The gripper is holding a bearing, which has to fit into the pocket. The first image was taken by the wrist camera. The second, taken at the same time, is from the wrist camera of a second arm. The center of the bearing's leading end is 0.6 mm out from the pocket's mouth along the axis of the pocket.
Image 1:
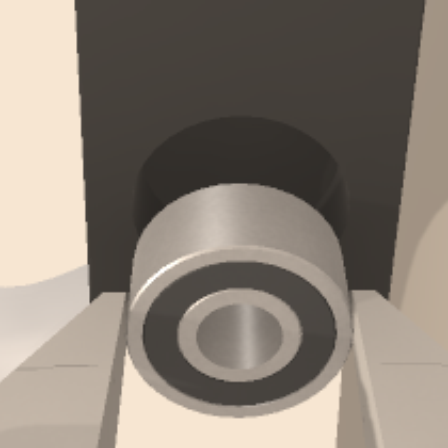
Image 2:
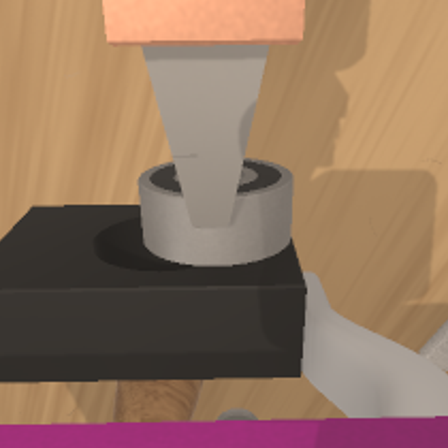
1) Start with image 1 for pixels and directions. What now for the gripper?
Shift the bearing 10.1 mm toward the viewer. Then guide it straight in.
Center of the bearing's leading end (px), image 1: (238, 269)
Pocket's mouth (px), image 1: (240, 208)
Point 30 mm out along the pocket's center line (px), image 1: (242, 394)
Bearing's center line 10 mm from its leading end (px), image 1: (239, 324)
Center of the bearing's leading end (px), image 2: (217, 235)
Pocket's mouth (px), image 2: (167, 238)
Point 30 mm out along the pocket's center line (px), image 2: (155, 78)
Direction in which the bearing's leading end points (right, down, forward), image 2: [0.01, 0.88, 0.47]
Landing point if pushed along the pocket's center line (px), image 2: (217, 238)
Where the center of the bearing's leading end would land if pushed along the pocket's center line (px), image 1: (238, 265)
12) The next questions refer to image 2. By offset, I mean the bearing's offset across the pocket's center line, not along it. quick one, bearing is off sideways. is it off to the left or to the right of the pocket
to the right
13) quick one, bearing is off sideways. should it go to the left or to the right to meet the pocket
to the left
